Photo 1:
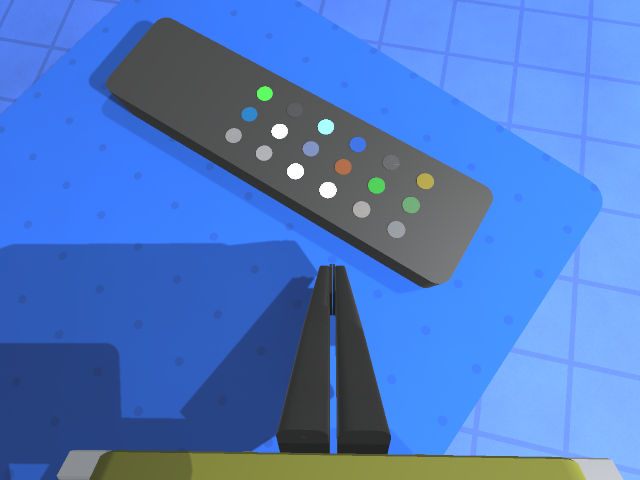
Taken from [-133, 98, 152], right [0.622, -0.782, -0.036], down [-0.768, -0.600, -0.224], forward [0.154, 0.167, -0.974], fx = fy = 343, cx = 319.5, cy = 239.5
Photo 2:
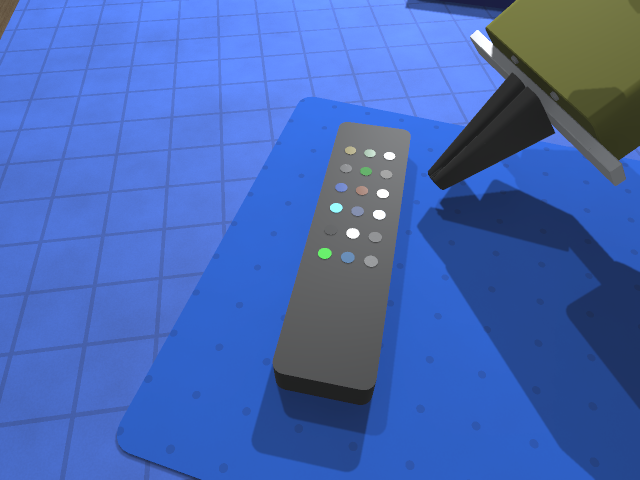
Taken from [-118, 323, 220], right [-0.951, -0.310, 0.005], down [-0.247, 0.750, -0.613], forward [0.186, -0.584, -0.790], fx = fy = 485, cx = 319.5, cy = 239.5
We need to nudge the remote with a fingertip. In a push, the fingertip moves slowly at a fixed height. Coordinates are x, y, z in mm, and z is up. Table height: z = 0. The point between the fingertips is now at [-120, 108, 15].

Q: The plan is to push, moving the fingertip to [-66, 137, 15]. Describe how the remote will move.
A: It slides, and turns counterclockwise by about 25° (seen from above).

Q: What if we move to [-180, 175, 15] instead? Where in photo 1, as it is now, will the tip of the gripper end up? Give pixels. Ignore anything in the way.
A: [110, 290]

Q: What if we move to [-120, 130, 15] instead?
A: [291, 243]

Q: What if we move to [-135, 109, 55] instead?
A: [296, 299]

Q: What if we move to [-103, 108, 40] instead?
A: [364, 225]

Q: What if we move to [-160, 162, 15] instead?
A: [168, 271]
